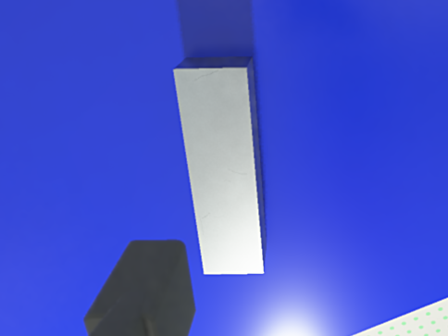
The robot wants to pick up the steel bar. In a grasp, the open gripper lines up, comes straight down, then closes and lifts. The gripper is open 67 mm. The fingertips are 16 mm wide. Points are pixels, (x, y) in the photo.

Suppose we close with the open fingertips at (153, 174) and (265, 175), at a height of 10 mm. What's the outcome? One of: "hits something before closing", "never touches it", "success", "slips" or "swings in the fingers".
success
